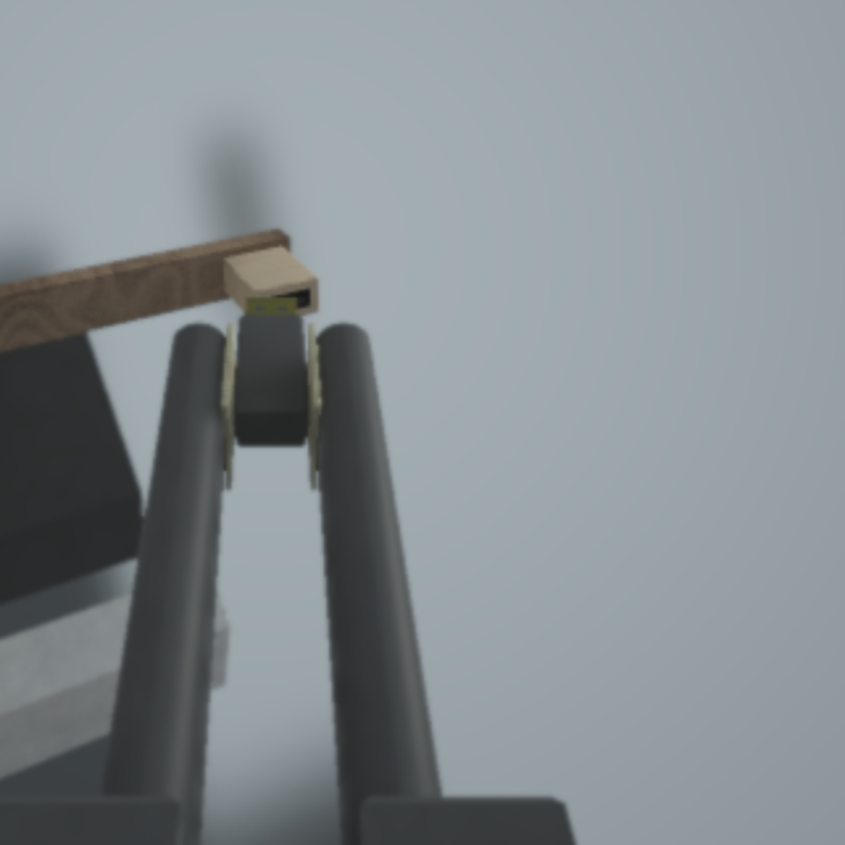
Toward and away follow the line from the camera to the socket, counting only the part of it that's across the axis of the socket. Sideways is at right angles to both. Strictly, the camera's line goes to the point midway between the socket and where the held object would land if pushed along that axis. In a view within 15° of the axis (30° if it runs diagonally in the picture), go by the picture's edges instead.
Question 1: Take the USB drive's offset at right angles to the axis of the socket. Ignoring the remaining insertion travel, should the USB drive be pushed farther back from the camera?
Yes.
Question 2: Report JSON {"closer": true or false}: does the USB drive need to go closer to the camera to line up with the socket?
{"closer": false}
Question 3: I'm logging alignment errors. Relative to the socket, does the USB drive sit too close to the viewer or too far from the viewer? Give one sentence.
It sits too close to the viewer.
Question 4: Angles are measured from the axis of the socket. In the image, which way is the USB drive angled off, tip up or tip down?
Tip up
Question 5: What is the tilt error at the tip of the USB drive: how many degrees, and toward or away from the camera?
14° away from the camera
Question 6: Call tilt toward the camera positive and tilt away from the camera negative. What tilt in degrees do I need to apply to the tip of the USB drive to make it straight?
+14°
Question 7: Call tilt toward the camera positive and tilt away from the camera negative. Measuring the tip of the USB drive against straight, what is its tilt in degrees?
-14°
